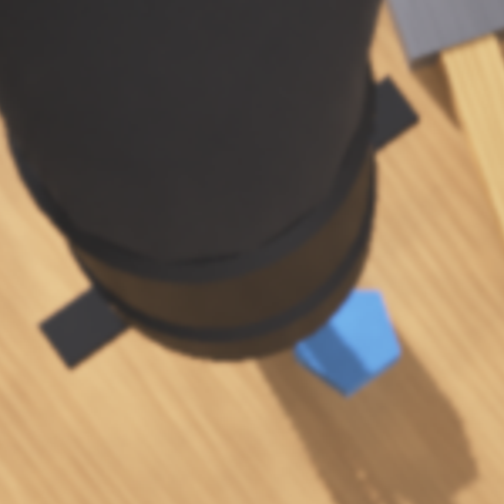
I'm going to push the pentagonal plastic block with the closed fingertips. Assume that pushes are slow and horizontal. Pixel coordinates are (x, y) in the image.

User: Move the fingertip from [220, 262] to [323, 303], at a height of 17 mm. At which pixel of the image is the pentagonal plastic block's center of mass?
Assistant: [346, 340]

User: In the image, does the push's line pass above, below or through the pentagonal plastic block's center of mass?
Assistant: Above it

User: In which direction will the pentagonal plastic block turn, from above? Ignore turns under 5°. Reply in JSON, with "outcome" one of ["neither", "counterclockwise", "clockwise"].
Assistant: {"outcome": "clockwise"}
